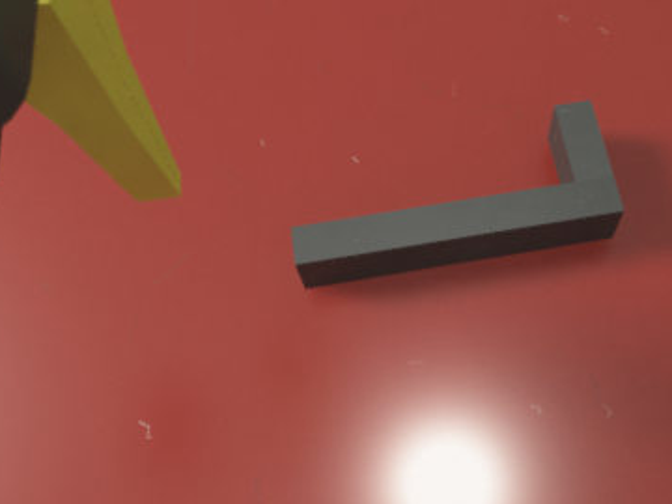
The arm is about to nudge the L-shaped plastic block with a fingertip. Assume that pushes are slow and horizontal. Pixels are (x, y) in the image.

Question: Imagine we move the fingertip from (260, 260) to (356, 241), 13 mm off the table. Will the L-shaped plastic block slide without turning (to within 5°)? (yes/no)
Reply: yes
